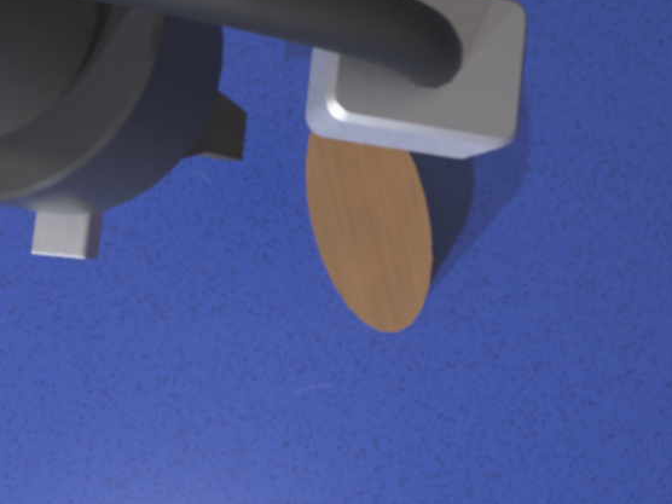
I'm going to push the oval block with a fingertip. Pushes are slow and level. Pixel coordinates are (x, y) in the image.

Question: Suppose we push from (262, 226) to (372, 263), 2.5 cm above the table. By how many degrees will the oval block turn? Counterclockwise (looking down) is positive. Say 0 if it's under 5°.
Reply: 30

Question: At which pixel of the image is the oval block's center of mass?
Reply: (369, 214)

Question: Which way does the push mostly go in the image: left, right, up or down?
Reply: right
